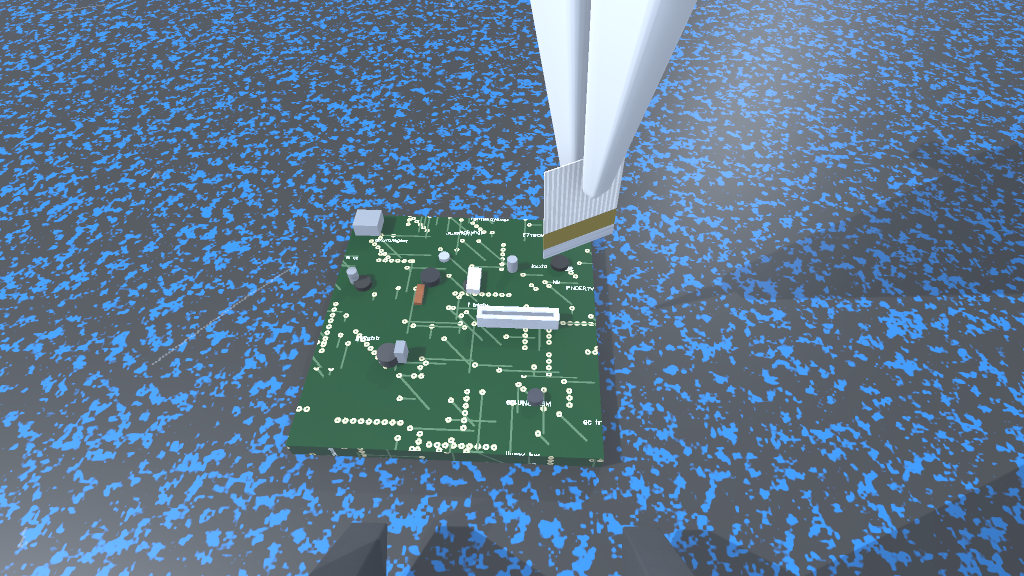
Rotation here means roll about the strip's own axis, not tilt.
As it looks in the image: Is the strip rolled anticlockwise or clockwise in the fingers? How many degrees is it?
16.9° clockwise

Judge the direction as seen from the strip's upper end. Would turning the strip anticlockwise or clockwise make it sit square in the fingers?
Anticlockwise

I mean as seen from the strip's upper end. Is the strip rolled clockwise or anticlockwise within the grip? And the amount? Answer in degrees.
16.9° clockwise
